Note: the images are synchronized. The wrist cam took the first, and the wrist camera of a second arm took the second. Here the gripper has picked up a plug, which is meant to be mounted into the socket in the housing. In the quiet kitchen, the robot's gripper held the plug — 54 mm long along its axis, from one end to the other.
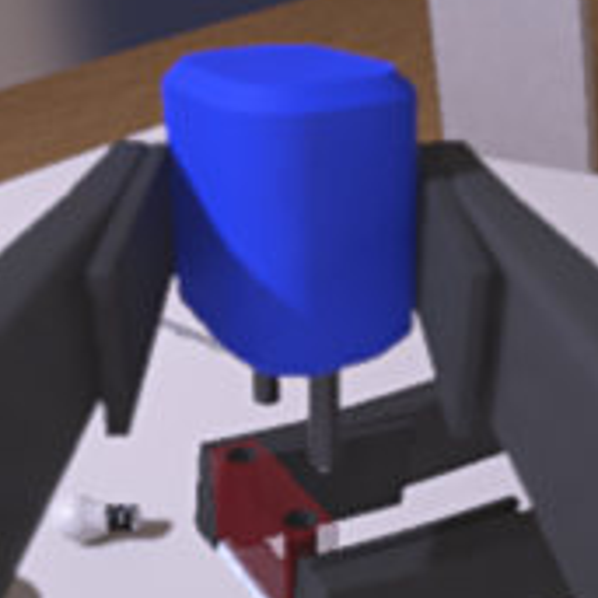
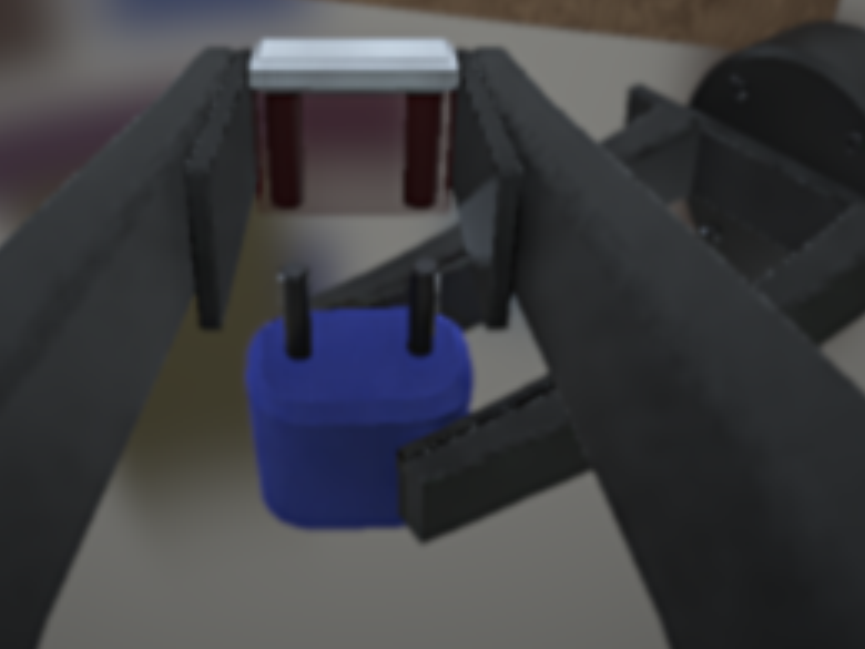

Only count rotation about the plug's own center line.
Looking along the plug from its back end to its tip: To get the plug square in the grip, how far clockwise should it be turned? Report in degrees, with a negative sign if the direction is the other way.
+26

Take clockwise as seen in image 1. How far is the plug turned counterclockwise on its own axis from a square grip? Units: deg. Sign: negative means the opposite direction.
+26

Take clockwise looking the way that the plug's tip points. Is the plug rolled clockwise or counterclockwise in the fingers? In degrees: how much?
Counterclockwise, 26°
